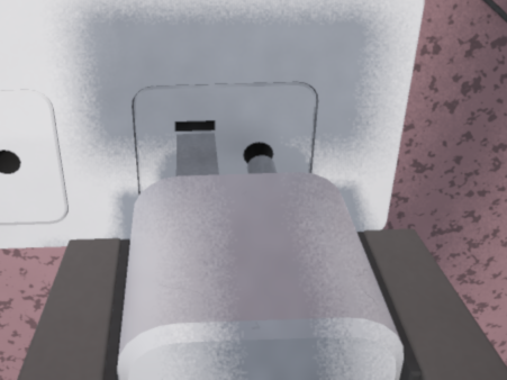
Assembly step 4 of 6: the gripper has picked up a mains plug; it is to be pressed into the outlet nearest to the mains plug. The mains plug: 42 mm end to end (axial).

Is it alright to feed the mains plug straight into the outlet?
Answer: Yes. It's lined up and straight, so slide it straight in.

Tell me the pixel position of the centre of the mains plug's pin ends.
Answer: (226, 166)

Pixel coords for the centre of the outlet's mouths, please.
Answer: (224, 155)

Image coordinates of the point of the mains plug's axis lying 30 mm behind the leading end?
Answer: (246, 322)

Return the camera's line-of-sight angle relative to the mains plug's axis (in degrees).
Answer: 38.1°

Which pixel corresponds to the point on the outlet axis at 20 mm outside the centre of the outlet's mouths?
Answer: (235, 241)

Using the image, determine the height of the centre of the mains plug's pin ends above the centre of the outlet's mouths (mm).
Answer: 3.0 mm

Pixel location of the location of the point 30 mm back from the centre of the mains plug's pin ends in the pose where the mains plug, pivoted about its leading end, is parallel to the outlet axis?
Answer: (246, 323)

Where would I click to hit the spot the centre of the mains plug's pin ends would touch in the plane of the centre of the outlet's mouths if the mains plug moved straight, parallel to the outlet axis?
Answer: (224, 155)
